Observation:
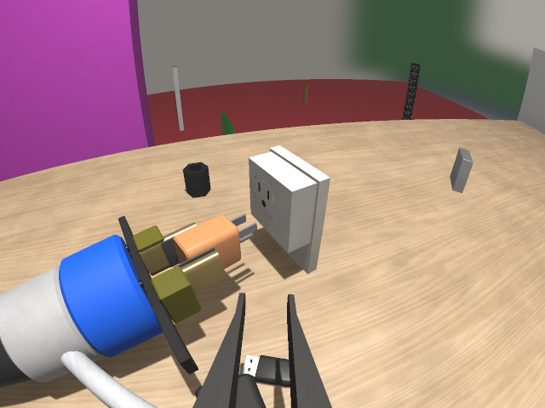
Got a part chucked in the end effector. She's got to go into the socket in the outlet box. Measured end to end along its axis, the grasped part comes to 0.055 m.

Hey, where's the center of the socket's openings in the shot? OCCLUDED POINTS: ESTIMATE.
[263, 197]

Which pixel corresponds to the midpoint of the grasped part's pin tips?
[251, 227]

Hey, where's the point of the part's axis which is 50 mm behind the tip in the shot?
[189, 258]

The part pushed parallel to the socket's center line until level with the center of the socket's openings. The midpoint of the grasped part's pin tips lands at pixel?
[271, 219]

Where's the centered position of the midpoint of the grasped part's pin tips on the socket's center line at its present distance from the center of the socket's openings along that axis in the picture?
[243, 204]

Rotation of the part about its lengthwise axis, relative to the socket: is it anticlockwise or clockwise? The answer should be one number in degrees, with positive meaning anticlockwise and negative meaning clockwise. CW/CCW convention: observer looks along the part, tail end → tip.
1

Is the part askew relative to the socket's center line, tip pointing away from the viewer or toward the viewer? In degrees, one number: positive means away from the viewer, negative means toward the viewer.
6

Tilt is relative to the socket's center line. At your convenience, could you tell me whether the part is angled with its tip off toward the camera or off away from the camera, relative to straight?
Away

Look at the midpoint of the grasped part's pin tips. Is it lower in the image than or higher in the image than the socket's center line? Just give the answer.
Lower

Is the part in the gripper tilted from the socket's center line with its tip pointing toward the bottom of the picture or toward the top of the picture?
Up

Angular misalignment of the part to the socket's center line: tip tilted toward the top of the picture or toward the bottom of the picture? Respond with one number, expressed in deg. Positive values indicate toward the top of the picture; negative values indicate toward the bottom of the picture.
5
